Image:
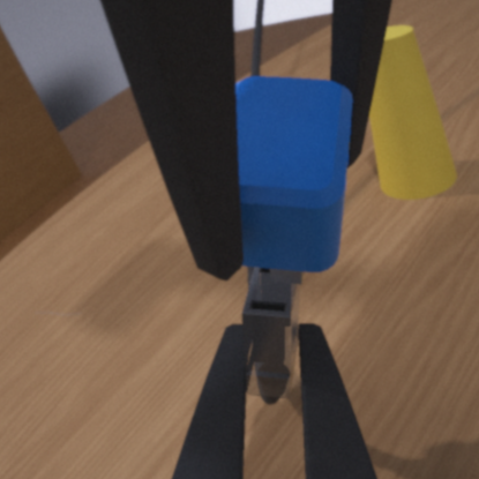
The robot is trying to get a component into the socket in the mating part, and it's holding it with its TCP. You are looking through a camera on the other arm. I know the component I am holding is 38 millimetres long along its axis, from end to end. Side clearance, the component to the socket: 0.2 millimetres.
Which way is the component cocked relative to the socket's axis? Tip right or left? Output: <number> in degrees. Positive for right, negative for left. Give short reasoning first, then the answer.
Tip at (291, 254)
30 mm back along its center line: (284, 161)
If it were straight, that would be at (292, 119)
The difference has a component of 8.8 px left
At about 5.86 px/mm, that's 8.8 / 5.86 = 1.5 mm
Its back end leans asin(1.5 / 30) = 3° that way, so its tip points right
Answer: 3
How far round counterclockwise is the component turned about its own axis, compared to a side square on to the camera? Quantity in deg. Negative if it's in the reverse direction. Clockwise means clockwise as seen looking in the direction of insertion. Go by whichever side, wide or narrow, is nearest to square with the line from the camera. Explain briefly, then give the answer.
Across its tip, its midline runs from (276, 252) to (306, 255)
Square to the camera, that would run from (276, 255) to (306, 253)
So it's rolled about 11° clockwise
Answer: -11
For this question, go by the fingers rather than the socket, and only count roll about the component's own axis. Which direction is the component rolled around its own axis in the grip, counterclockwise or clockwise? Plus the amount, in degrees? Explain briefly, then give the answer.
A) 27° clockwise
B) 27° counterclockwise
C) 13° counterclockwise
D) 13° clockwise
Across its tip, its midline runs from (276, 252) to (306, 255)
Square in the fingers, that would run from (278, 247) to (303, 261)
So it's rolled about 27° counterclockwise
Answer: B
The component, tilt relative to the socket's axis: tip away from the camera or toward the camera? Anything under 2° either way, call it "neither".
away
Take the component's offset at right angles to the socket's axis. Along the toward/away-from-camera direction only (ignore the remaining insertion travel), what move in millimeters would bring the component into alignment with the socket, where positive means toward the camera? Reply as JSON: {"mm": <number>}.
{"mm": 2.5}
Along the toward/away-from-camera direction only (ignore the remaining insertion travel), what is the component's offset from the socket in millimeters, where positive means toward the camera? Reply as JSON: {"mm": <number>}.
{"mm": -2.5}
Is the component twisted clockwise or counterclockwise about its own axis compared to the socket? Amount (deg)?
clockwise, 1°
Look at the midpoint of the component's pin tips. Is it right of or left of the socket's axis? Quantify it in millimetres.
right, 4.0 mm
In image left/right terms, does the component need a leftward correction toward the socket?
Yes
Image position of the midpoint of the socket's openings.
(272, 287)
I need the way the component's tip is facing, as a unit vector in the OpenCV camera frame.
[0.07, 0.33, 0.94]
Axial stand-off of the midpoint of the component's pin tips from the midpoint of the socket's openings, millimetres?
6.8 mm
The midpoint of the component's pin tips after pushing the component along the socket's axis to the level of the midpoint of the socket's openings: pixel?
(290, 280)
